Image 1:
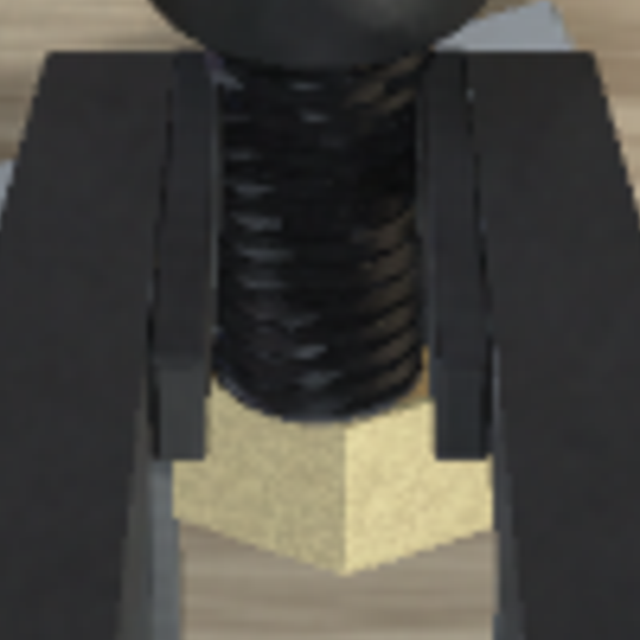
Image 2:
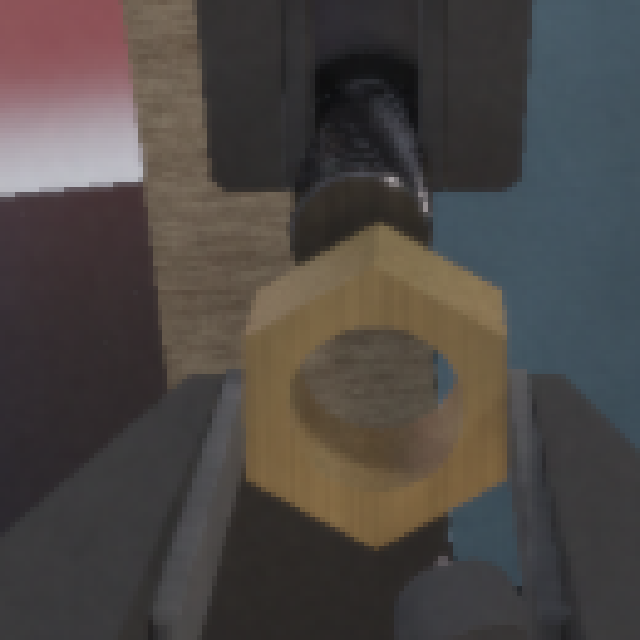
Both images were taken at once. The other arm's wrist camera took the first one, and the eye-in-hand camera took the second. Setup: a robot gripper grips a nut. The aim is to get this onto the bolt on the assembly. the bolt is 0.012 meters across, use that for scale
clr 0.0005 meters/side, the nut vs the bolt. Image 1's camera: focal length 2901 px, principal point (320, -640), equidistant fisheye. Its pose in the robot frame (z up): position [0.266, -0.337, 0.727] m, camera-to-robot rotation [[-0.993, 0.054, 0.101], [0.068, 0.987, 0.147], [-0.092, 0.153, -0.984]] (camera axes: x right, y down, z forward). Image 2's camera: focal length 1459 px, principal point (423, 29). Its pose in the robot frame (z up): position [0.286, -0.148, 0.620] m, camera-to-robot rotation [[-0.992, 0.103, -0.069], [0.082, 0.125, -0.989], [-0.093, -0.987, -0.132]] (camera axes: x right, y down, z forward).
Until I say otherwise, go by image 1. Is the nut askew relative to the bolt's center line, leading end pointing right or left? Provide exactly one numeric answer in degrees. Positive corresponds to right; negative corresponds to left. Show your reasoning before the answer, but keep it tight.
Leading end at (345, 318)
10 mm back along its center line: (342, 463)
If it were straight, that would be at (344, 452)
The difference has a component of 2.3 px left
At about 17.17 px/mm, that's 2.3 / 17.17 = 0.1 mm
Its tail end leans asin(0.1 / 10) = 1° that way, so its leading end points right
Answer: 1
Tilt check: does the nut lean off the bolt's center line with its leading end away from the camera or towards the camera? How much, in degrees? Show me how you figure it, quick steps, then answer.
Leading end at (345, 318)
10 mm back along its center line: (342, 463)
If it were straight, that would be at (344, 452)
The difference has a component of 11.9 px towards the camera
At about 10.75 px/mm, that's 11.9 / 10.75 = 1.1 mm
Its tail end leans asin(1.1 / 10) = 6° that way, so its leading end points away from the camera
Answer: 6° away
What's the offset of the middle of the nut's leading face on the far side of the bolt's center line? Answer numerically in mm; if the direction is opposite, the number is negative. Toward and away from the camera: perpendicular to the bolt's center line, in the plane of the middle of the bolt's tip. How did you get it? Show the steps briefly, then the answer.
Image 1: leading end at (345, 318), bolt at (318, 362)
Image 2: leading end at (379, 354), bolt at (361, 238)
Let g be the gap along the axis, d the offset away from image 1's camera, and s the offset to the right in image 1
s ≈ 1.5 mm
In image 1 it looks -2.5 mm out along the axis: 0.79 g - 0.62 d = -2.5
In image 2 it looks 9.0 mm out along the axis: 0.42 g + 0.9 d - 0.07 s = 9.0
Solving: g = 3.5 mm, d = 8.5 mm
Answer: 8.5
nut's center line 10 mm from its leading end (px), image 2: (375, 408)
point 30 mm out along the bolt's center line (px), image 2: (347, 449)
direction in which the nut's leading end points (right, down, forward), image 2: [0.00, -0.18, 0.98]
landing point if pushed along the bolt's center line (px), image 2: (380, 333)
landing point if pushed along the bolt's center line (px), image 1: (345, 270)
